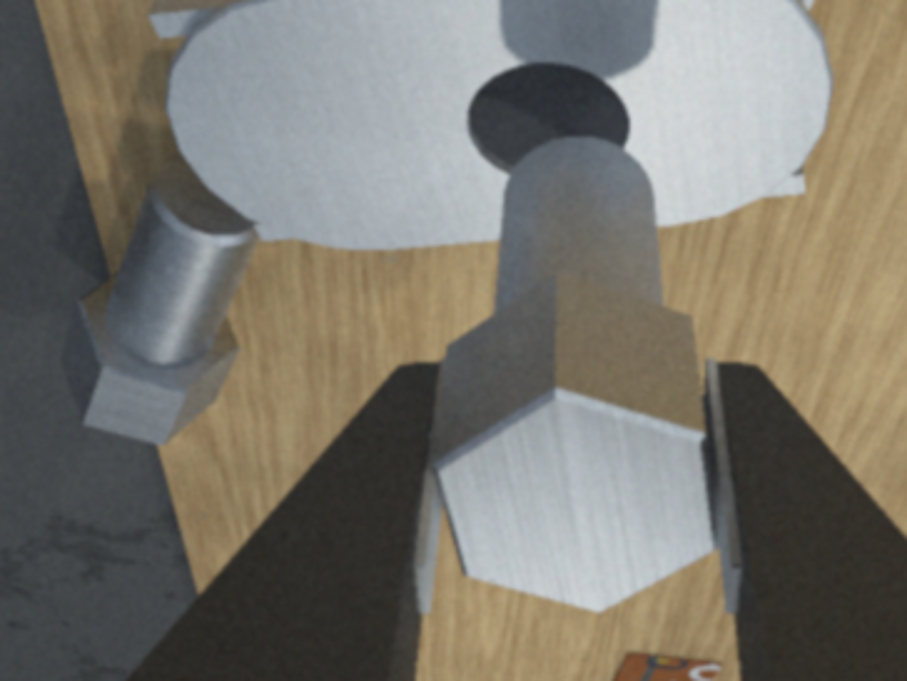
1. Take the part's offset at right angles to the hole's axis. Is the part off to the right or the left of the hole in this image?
The right
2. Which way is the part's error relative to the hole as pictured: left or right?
Right
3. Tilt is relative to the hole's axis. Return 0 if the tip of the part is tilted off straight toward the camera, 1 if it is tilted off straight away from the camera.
1
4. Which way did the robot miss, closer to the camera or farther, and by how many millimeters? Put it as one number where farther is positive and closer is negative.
-1.3 mm
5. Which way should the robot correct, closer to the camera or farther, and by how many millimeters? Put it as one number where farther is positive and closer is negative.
+1.3 mm
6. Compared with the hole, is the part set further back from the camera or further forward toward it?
Further forward
